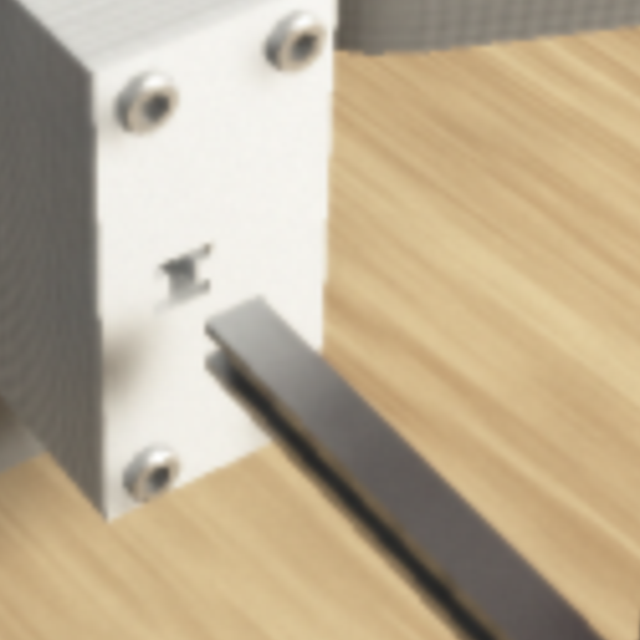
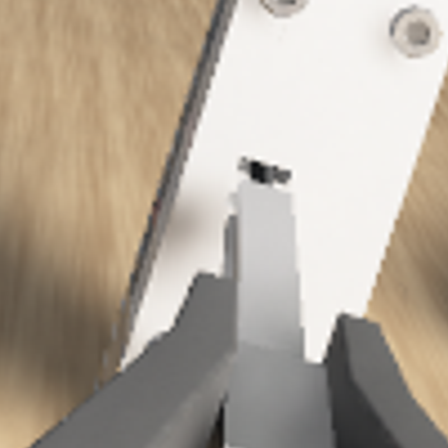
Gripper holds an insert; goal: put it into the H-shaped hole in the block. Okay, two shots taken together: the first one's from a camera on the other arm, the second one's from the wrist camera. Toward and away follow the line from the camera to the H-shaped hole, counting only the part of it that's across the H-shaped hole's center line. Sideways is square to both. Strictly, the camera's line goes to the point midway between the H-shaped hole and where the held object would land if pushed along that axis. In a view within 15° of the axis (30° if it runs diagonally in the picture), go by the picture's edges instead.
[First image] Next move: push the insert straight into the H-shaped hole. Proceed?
Yes. It's lined up and straight, so push it straight in.
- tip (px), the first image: (231, 331)
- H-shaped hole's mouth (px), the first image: (182, 280)
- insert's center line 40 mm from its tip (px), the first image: (476, 583)
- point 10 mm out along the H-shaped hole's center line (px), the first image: (236, 334)
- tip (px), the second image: (258, 210)
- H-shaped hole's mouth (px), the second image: (258, 188)
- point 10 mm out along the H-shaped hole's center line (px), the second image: (259, 211)
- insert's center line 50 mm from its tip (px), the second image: (260, 362)
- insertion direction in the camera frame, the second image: [-0.01, -0.14, 0.99]
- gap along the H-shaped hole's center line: 9.3 mm
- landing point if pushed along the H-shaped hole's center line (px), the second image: (258, 189)
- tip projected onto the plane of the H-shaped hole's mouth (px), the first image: (182, 280)
